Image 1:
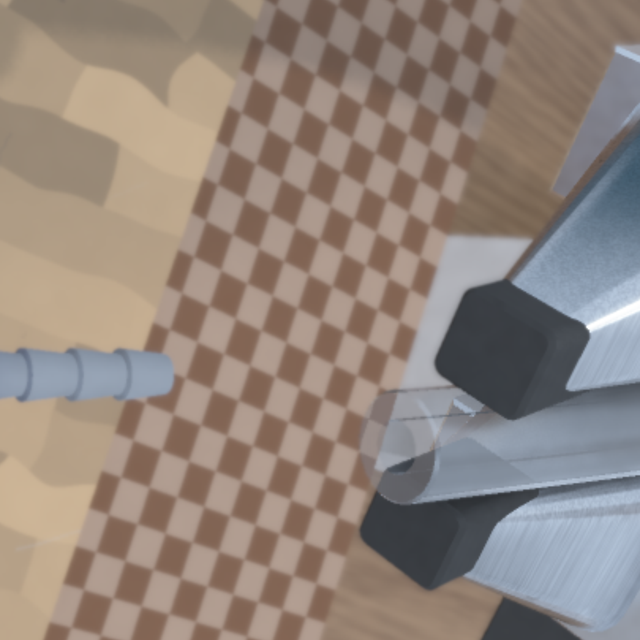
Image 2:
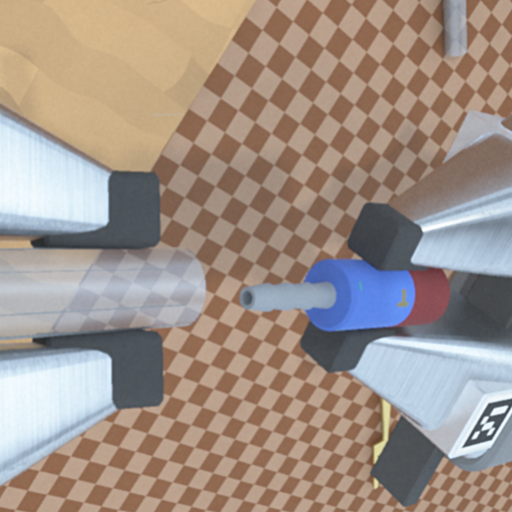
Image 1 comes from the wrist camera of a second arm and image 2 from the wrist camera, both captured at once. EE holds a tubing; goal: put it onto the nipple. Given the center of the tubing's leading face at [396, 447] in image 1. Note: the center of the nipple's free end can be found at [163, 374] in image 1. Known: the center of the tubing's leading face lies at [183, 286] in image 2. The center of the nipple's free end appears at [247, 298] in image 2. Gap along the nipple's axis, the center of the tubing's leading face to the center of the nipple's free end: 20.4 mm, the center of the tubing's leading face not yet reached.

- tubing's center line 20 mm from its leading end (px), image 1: [552, 431]
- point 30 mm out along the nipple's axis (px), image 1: [429, 372]
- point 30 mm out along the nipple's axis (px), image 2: [83, 304]
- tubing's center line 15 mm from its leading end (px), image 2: [82, 290]
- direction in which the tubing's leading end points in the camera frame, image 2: [0.77, -0.03, 0.64]
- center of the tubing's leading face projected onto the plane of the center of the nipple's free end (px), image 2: [289, 284]
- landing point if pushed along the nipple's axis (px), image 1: [203, 453]
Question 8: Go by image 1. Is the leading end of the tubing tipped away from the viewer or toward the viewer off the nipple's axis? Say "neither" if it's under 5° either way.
neither
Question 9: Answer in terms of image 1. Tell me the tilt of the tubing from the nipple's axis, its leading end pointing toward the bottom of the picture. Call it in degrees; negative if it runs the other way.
2.7
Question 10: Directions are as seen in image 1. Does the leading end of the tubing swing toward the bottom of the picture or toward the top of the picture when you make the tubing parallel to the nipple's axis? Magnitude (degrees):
up, 2.7°
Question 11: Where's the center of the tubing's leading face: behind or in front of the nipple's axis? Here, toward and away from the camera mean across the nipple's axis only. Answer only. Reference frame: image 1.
in front
